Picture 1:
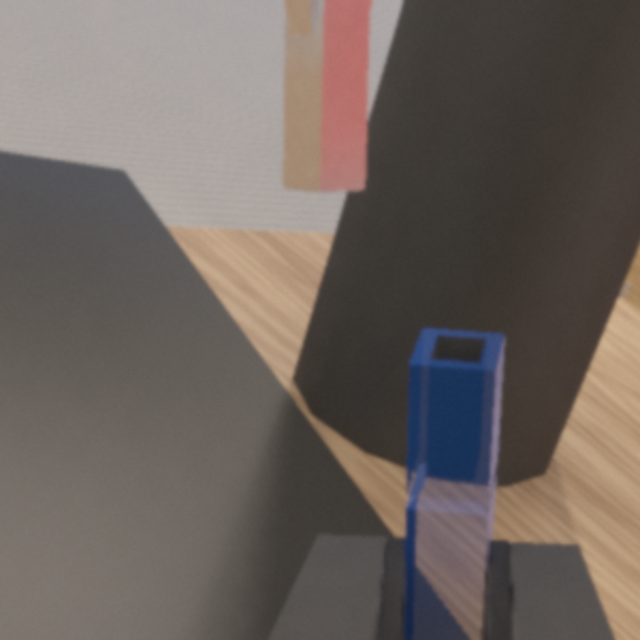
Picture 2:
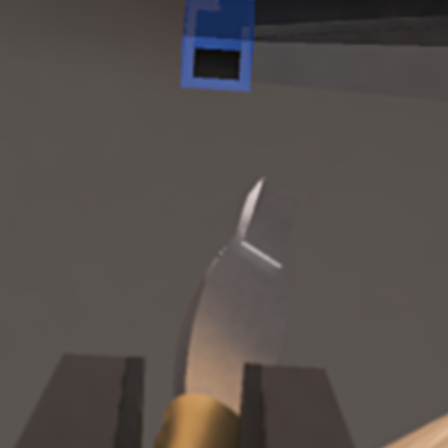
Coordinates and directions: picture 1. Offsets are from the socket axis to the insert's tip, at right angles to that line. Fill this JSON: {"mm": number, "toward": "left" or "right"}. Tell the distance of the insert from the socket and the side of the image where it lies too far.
{"mm": 9.2, "toward": "left"}
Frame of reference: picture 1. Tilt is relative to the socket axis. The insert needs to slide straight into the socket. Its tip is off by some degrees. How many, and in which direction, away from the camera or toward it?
10 degrees, toward the camera.
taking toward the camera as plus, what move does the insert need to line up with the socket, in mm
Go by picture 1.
-5.7 mm
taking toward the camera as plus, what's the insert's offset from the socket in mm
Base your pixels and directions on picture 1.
+5.7 mm
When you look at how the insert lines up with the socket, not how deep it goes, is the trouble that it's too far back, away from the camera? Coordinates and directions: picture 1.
No
